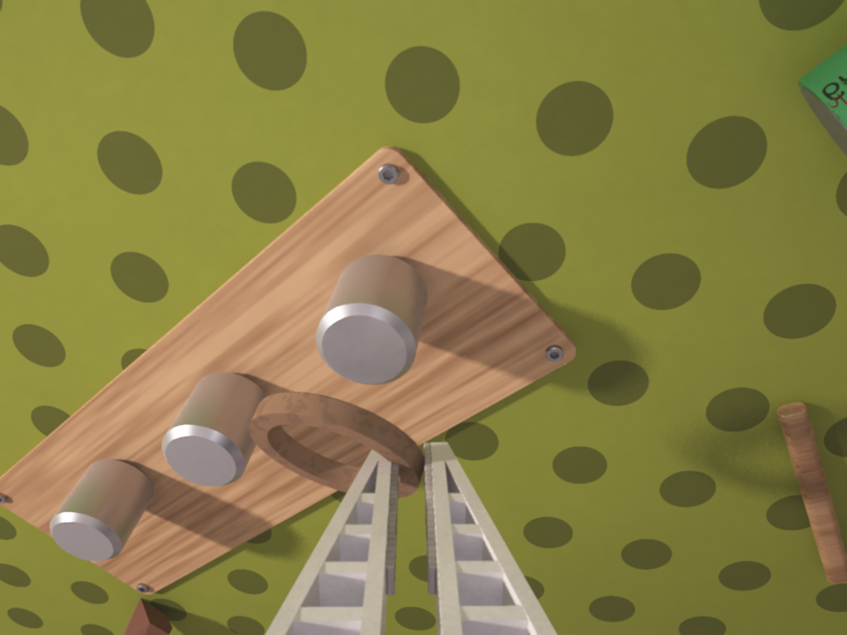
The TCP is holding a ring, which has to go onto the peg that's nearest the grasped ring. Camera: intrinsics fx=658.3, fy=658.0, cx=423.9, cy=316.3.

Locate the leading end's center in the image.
[341, 438]
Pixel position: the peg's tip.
[364, 350]
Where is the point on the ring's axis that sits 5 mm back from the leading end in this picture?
[333, 459]
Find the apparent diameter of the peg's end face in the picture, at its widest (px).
86
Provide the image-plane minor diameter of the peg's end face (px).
66
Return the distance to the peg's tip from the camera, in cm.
15.8 cm
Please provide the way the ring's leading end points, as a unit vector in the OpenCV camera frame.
[0.28, -0.79, 0.55]
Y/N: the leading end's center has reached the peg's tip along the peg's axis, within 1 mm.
no
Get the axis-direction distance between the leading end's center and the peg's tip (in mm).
24.9
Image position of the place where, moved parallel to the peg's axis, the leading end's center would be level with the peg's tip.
[364, 365]
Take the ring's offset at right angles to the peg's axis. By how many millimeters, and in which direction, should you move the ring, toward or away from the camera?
4.2 mm toward the camera
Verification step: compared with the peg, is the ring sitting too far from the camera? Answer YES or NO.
YES
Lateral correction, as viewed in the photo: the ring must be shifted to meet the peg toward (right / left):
Left
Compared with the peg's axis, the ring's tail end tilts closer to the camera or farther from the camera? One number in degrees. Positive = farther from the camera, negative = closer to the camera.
22
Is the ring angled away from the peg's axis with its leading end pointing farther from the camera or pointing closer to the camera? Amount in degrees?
22° closer
